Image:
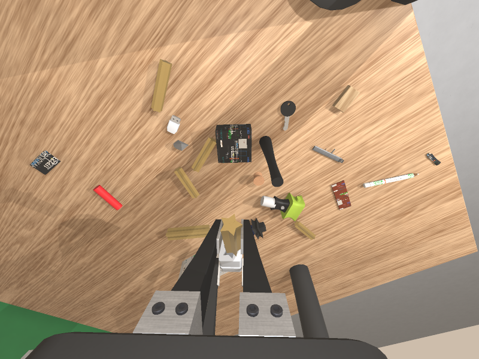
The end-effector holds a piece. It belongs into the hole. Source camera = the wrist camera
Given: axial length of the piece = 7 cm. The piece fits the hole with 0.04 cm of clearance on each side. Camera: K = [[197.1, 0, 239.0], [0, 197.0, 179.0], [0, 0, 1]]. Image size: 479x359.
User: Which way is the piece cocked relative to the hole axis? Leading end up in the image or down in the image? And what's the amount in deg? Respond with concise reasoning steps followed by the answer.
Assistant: Leading end at (233, 248)
50 mm back along its center line: (231, 233)
If it were straight, that would be at (232, 230)
The difference has a component of 2.4 px down in the image
At about 1.24 px/mm, that's 2.4 / 1.24 = 1.9 mm
Its tail end leans asin(1.9 / 50) = 2° that way, so its leading end points up in the image
Answer: Up, 2°
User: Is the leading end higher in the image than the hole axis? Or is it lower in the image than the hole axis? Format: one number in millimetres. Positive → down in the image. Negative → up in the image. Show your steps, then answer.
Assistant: Leading end at (233, 248), hole at (230, 250)
Gap along the axis ≈ 25.8 mm
Pushed straight in, it lands at (234, 254)
Its miss has a component of 4.1 px down in the image
Scale that way ≈ 0.93 px/mm
Offset = 4.1 / 0.93 = 4.4 mm
Answer: 4.4
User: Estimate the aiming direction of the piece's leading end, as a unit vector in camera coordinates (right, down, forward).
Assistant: [0.01, 0.53, 0.85]
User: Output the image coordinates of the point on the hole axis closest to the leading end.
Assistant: (229, 243)
